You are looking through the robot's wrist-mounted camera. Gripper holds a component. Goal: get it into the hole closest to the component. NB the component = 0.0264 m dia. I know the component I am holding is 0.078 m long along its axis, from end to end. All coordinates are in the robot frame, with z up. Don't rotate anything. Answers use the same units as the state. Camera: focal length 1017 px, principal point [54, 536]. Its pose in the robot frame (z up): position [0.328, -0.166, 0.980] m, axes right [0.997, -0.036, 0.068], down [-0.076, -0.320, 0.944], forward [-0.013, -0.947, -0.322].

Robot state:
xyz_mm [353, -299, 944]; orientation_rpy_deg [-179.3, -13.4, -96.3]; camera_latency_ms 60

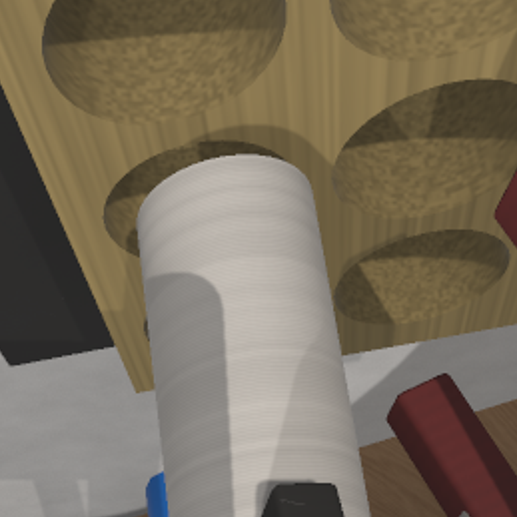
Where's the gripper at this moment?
[353, -299, 944]
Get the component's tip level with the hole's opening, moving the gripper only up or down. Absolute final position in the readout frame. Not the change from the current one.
[353, -299, 936]
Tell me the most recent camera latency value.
60 ms
